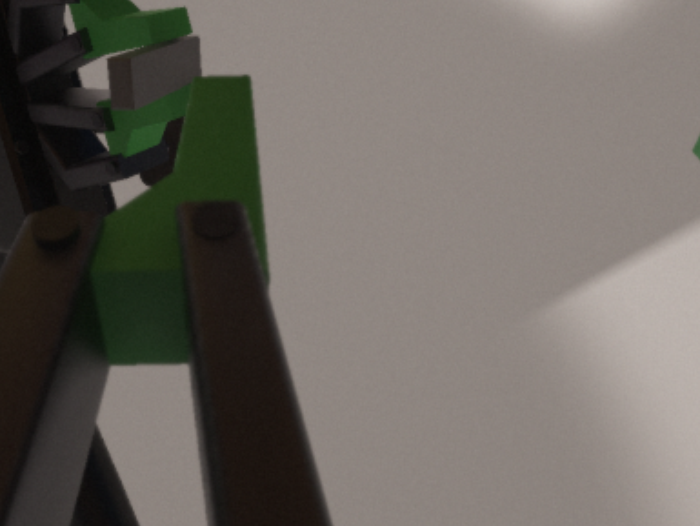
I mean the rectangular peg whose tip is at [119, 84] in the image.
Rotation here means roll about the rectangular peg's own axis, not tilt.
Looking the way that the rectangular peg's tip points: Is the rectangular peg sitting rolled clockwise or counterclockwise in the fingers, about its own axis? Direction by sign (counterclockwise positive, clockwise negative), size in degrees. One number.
12
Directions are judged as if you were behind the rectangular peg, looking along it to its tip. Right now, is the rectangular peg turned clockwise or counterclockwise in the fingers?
Counterclockwise
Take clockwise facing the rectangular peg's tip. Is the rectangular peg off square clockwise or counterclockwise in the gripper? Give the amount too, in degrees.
Clockwise, 12 deg
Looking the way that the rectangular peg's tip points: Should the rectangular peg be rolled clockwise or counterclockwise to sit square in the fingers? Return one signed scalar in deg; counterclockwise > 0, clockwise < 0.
-12
